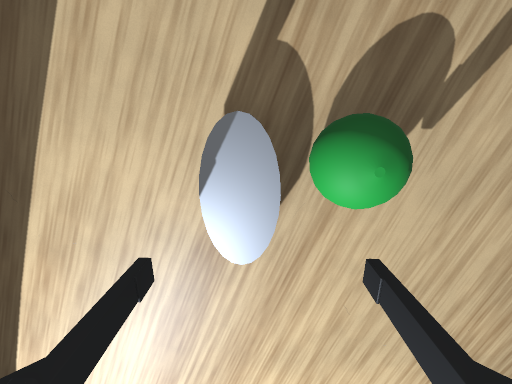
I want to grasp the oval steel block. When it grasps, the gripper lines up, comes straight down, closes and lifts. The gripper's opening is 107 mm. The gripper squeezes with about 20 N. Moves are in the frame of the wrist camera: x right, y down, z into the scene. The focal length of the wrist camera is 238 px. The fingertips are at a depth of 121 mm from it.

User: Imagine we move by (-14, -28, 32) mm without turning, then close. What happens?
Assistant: It's held firmly, and lifts cleanly.
